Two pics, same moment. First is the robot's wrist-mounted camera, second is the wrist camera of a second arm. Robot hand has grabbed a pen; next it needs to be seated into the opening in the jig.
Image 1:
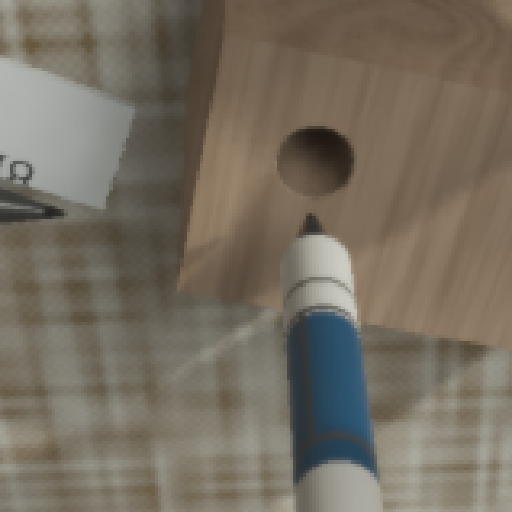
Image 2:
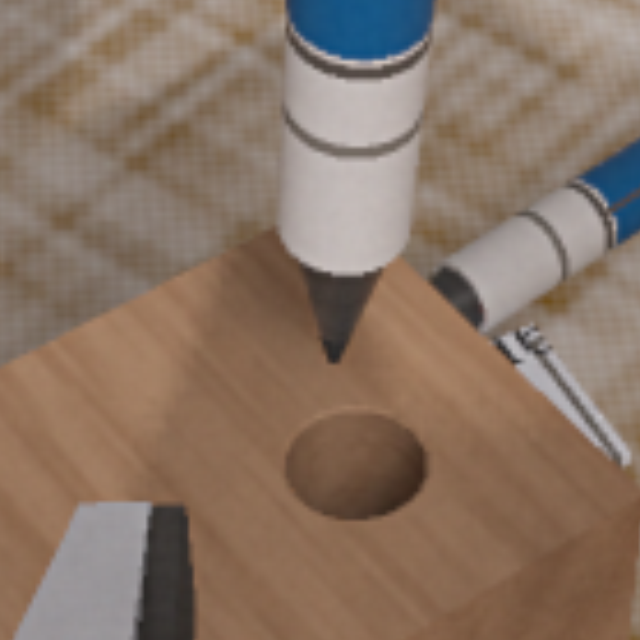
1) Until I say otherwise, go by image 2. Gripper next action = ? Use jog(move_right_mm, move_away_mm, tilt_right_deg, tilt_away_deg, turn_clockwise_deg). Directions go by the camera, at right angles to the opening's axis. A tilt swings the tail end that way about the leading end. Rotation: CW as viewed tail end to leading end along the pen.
jog(1.6, -2.9, -4, 5, 0)
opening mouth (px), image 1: (315, 163)
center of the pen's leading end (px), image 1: (310, 215)
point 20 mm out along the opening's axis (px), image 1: (319, 233)
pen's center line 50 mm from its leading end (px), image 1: (327, 385)
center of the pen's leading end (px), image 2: (333, 359)
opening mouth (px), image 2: (355, 461)
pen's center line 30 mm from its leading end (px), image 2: (353, 105)
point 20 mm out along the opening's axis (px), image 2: (351, 298)
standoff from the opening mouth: 9.7 mm
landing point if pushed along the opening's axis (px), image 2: (336, 436)
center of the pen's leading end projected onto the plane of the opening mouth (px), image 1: (308, 182)
